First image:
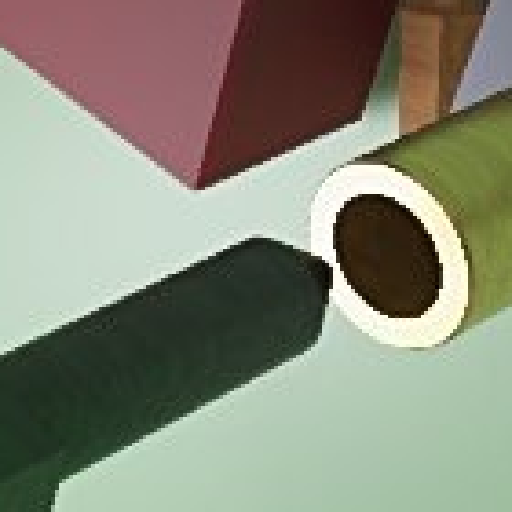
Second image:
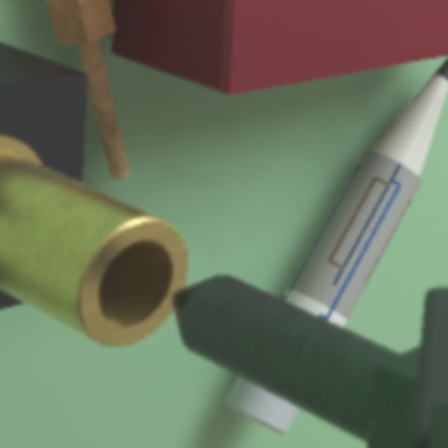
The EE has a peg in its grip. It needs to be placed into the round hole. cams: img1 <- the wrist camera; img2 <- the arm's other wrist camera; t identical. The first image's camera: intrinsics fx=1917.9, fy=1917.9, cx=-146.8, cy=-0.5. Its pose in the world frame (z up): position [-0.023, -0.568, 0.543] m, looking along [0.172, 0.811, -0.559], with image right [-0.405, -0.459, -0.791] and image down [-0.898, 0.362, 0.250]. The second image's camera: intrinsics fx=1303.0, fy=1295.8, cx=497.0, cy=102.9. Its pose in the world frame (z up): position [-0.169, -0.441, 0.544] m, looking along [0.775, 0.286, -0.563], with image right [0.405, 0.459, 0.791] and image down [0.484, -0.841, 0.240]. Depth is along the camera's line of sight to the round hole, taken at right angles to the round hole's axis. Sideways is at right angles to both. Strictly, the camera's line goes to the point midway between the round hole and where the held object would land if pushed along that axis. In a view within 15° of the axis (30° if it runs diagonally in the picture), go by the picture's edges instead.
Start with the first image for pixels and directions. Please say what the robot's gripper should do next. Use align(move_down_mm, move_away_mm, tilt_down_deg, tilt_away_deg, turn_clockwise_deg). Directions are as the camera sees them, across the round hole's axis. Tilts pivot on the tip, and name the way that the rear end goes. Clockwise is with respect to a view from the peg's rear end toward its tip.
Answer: align(1.4, -0.8, 0, 0, 0)
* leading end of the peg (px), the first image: (323, 270)
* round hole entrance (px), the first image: (386, 256)
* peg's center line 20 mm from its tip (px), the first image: (174, 345)
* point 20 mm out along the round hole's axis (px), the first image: (244, 328)
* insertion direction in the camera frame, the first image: [0.79, -0.25, 0.56]
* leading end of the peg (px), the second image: (179, 297)
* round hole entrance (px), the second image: (136, 283)
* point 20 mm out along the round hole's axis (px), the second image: (232, 331)
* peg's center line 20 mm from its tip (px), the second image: (280, 347)
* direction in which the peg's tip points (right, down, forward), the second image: [-0.79, -0.24, 0.56]
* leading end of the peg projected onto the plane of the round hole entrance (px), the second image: (146, 281)
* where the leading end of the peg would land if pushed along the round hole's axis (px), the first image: (373, 245)
